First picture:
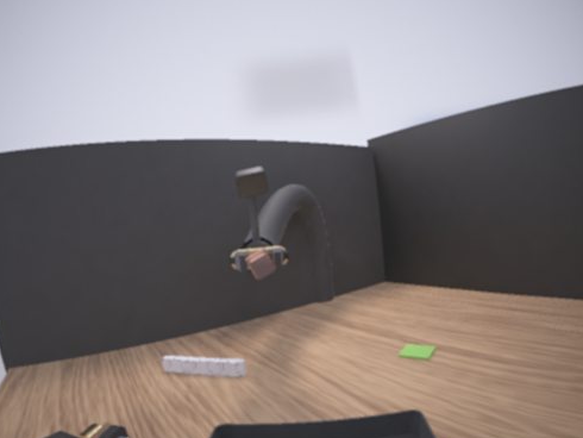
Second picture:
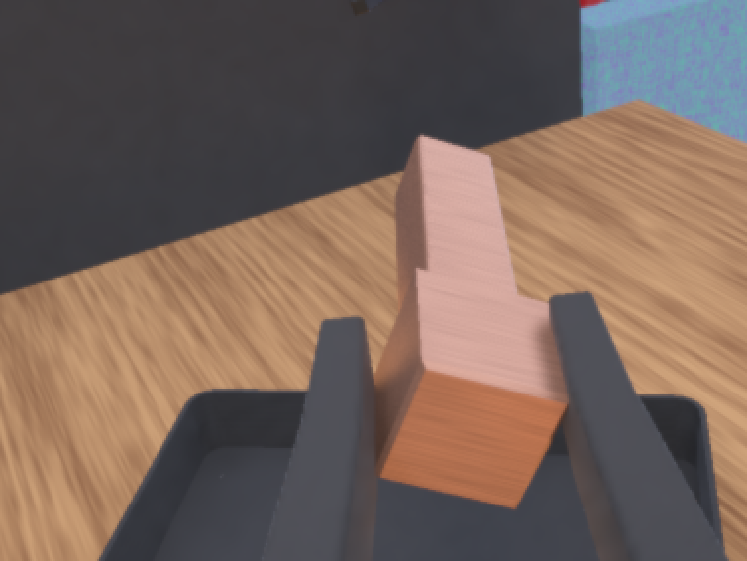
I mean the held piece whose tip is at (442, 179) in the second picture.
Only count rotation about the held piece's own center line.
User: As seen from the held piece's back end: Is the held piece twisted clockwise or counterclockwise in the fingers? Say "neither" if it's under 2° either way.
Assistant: clockwise
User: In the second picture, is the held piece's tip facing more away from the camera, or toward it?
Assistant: away
